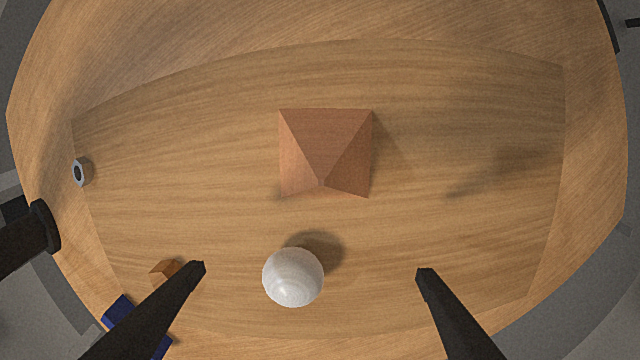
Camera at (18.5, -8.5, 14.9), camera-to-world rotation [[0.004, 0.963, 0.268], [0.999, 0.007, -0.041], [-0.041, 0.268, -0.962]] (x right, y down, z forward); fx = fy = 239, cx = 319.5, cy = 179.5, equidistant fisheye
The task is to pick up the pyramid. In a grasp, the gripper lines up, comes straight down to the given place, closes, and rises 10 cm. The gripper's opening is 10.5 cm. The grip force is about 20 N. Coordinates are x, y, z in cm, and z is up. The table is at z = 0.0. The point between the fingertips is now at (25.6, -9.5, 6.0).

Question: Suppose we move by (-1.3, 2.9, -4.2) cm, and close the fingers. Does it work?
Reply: No

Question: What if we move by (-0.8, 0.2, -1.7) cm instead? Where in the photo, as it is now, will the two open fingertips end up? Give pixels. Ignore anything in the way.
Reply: (218, 238) and (412, 242)

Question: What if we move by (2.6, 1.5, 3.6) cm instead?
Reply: (218, 358) and (452, 358)
